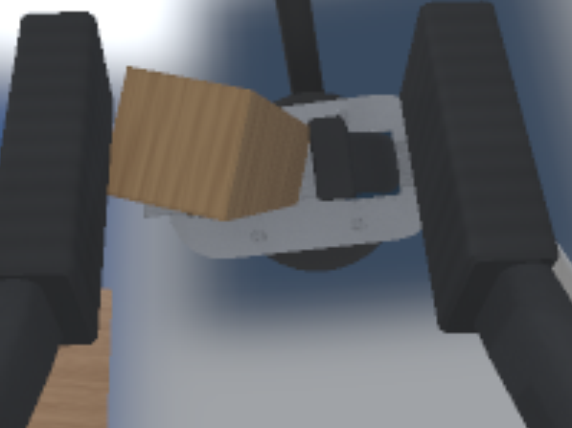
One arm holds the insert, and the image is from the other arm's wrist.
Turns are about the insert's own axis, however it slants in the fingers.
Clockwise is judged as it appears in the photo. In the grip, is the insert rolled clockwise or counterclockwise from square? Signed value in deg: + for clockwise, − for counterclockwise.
+19
